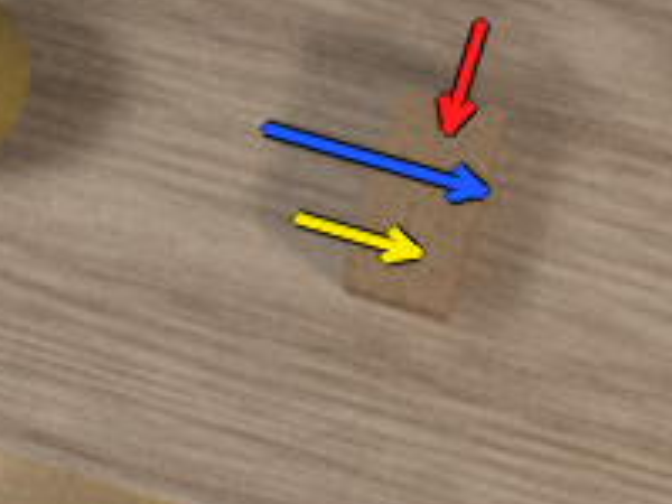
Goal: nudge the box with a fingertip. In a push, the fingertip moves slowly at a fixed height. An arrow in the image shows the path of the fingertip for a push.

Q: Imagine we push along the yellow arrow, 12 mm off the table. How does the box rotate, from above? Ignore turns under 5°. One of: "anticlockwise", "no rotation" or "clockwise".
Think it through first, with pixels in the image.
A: The push goes from (299, 218) to (415, 252).
In the image, it goes mostly right.
The center of mass is at (424, 206).
The push's line passes below the center of mass.
Pushing right, below the center of mass, turns it counterclockwise.
Answer: anticlockwise
